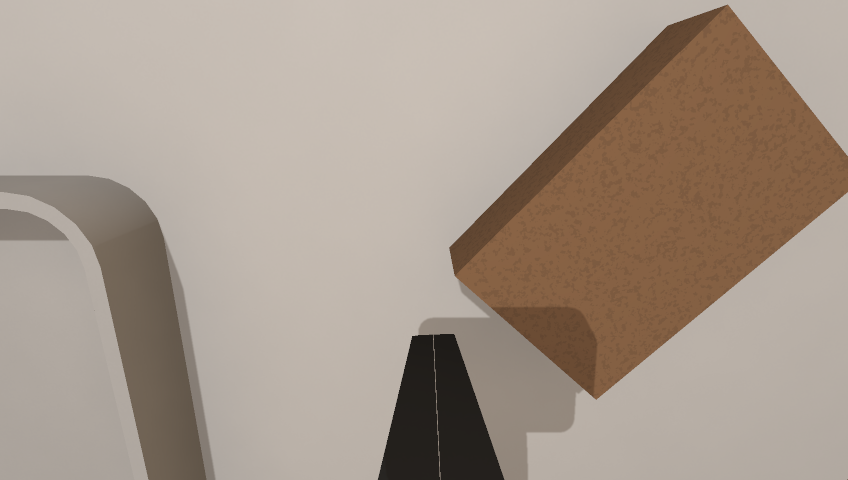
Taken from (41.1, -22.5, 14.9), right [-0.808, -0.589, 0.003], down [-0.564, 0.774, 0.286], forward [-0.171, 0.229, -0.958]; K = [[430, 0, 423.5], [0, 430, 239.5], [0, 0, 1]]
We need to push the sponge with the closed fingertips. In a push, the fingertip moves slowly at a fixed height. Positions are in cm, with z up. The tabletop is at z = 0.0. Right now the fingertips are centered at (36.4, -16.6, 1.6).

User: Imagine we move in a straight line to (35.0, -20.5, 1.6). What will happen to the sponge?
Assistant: It slides along with almost no turn.

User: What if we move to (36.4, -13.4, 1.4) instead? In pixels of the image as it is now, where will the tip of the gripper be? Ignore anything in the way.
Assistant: (381, 399)

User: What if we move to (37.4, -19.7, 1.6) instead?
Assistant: (465, 253)
